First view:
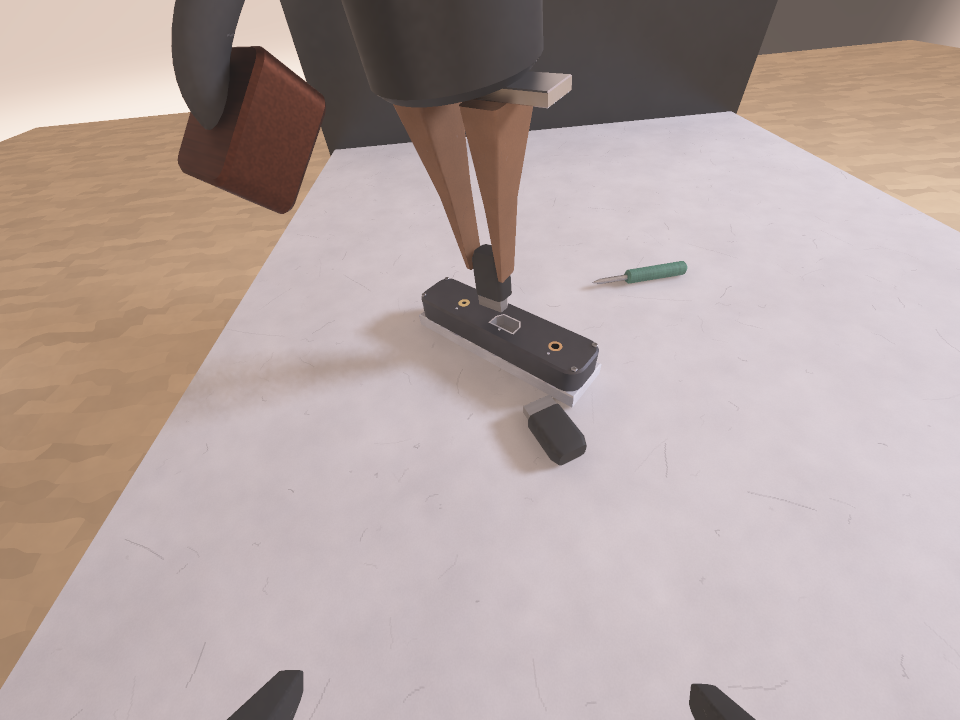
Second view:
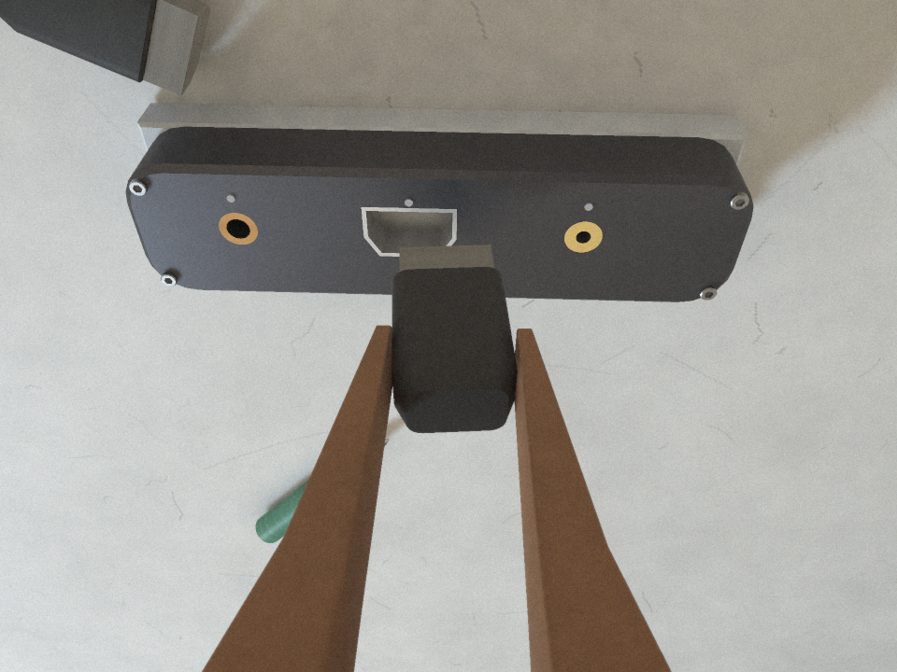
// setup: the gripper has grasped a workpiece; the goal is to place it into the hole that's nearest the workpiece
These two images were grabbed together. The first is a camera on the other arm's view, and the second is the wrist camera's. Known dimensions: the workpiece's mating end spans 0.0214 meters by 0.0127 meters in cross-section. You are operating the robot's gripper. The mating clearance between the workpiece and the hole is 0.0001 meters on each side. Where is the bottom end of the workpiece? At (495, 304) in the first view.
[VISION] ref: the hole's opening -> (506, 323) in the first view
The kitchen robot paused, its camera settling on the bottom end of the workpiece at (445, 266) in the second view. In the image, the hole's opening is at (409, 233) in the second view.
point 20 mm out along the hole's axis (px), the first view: (506, 302)
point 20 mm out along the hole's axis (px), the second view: (404, 282)
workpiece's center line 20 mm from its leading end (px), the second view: (449, 324)
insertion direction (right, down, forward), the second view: [0.03, -0.70, 0.72]
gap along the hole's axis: 15 mm
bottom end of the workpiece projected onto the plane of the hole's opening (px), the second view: (447, 230)
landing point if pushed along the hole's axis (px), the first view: (496, 319)
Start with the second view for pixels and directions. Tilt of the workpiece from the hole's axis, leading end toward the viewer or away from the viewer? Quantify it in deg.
1.0° toward
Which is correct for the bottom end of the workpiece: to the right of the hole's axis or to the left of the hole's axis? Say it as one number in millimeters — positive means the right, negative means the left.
9
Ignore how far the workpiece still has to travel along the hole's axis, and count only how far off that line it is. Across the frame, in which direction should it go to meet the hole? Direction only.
left
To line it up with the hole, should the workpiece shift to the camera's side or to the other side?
the other side
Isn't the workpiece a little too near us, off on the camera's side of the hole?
Yes
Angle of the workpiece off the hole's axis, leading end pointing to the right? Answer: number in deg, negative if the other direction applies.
-5.0
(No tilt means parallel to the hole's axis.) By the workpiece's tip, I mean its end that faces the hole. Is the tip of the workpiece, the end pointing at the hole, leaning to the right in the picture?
No
